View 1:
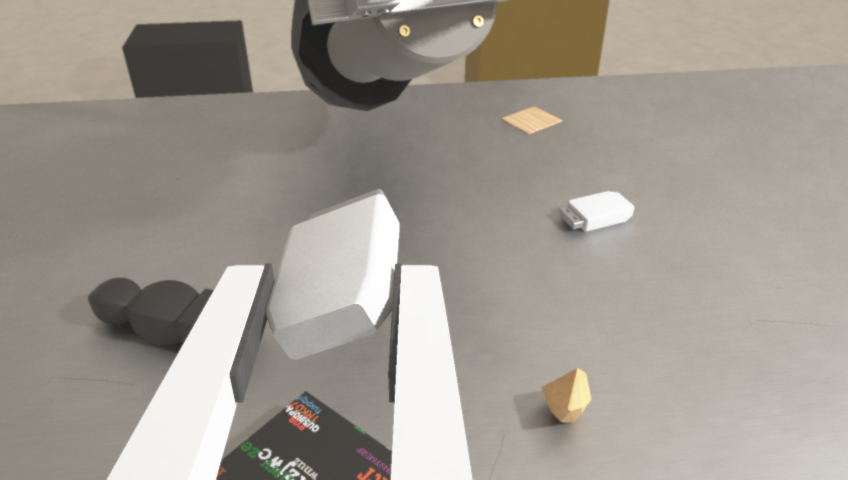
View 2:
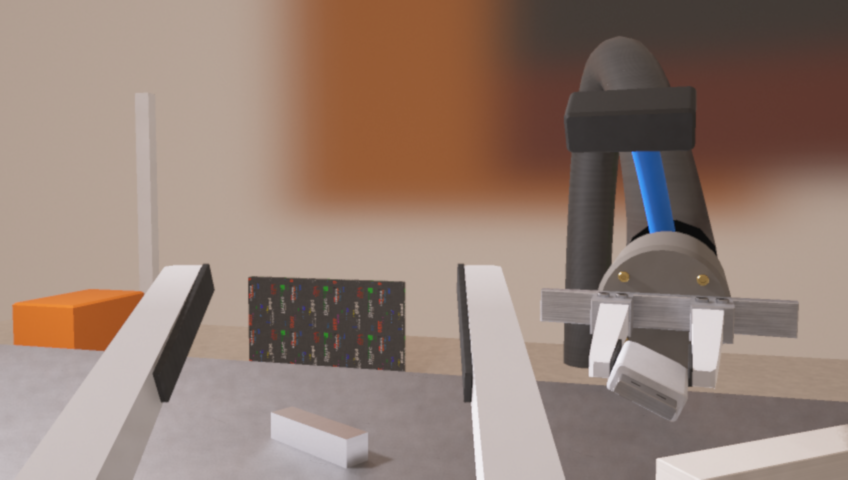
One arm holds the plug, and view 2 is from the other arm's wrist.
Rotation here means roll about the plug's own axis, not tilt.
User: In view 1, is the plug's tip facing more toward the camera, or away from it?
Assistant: away

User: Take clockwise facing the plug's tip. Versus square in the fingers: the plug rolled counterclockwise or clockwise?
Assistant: clockwise

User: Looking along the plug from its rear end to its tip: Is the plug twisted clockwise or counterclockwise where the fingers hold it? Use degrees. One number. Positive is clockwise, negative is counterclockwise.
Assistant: -23

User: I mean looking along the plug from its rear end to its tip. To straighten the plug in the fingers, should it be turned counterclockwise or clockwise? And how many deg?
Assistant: clockwise, 23 deg

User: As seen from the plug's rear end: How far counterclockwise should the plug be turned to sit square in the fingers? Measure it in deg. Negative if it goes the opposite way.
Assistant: -23
